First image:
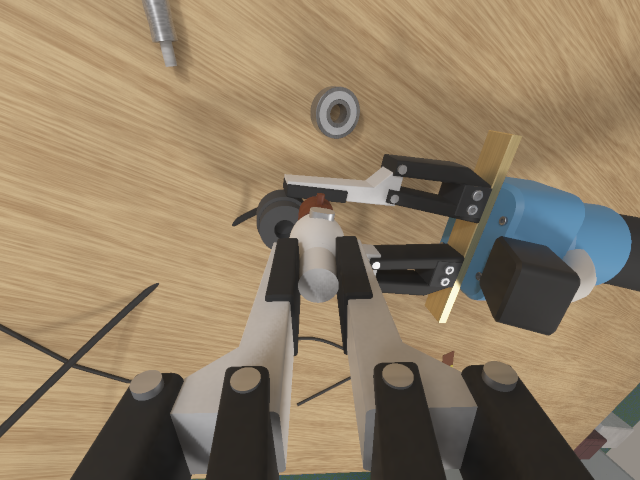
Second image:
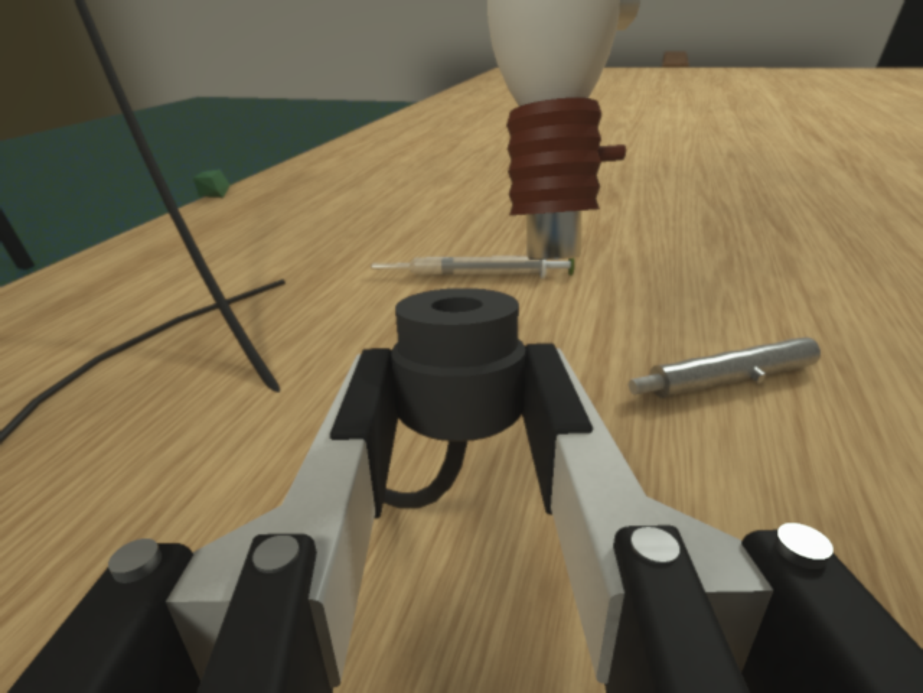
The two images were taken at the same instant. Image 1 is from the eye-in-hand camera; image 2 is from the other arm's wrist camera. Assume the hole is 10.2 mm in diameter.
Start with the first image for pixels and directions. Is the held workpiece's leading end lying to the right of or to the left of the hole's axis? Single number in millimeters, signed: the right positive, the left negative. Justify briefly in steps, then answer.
Tip at (315, 207), hole at (284, 230)
Gap along the axis ≈ 10.8 mm
Pushed straight in, it lands at (312, 199)
Its miss has a component of 35.0 px to the right
Scale that way ≈ 2.1 px/mm
Offset = 35.0 / 2.1 = 16.7 mm
So: 16.7
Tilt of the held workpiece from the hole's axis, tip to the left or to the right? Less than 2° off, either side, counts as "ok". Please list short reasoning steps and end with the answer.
Tip at (315, 207)
50 mm back along its center line: (317, 261)
If it were straight, that would be at (339, 259)
The difference has a component of 21.6 px to the left
At about 3.24 px/mm, that's 21.6 / 3.24 = 6.7 mm
Its rear end leans asin(6.7 / 50) = 8° that way, so its tip points to the right
So: Right
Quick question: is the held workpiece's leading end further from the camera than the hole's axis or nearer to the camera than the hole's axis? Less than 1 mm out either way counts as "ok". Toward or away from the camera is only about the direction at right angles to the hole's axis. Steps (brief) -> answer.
The first image: tip at (315, 207), hole at (284, 230)
The second image: tip at (553, 257), hole at (456, 304)
Let g be the gap along the axis, d the offset away from the first image's camera, and s the offset to the right in the first image
s ≈ 16.6 mm
In the first image it looks -7.6 mm out along the axis: 0.38 g + 0.92 d - 0.12 s = -7.6
In the second image it looks 7.2 mm out along the axis: 0.96 g - 0.12 d - 0.27 s = 7.2
Solving: g = 10.8 mm, d = -10.6 mm
So: Nearer
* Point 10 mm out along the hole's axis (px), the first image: (286, 238)
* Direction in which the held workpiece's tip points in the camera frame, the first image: [0.00, -0.46, 0.89]
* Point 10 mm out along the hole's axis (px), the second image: (455, 253)
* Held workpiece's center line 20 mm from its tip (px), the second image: (553, 126)
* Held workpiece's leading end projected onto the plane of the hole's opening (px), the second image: (550, 319)
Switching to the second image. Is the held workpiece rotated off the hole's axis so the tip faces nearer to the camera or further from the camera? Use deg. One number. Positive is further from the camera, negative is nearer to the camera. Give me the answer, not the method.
-7
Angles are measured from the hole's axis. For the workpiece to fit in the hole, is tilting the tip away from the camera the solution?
Yes
